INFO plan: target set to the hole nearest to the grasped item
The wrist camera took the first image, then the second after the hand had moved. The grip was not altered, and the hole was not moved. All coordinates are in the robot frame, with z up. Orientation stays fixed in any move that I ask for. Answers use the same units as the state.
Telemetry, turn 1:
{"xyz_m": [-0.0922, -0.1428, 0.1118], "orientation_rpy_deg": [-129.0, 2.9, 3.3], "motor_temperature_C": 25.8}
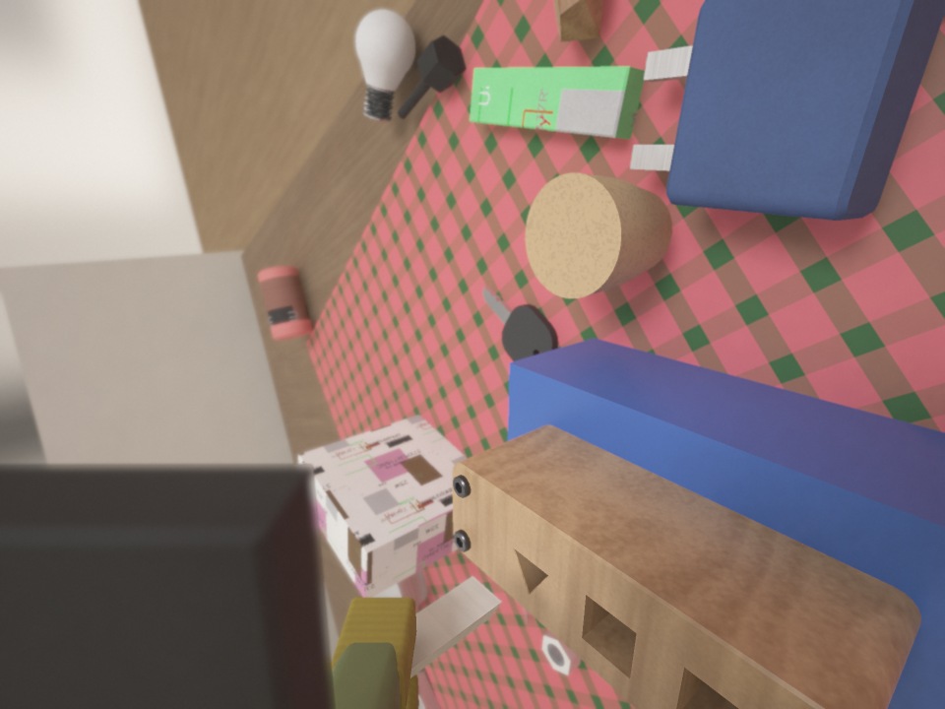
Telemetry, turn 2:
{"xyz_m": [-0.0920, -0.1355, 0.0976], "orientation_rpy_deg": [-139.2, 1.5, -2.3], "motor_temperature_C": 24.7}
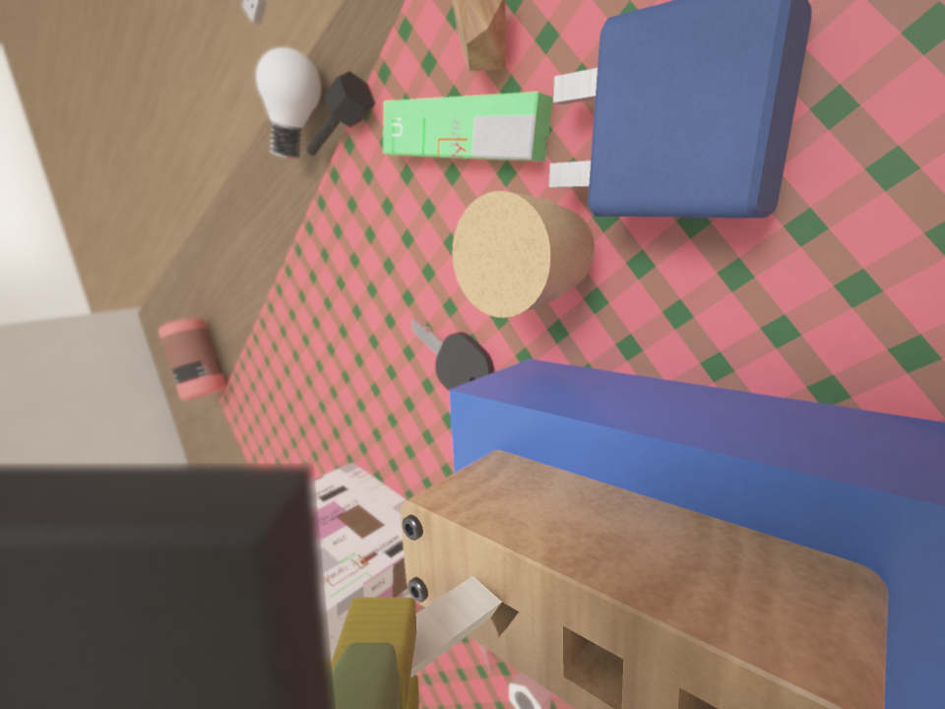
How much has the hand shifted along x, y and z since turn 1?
[0.0002, 0.0073, -0.0142]
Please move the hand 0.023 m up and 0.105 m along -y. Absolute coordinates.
[-0.0920, -0.2405, 0.1206]
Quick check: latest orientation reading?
[-139.2, 1.5, -2.3]
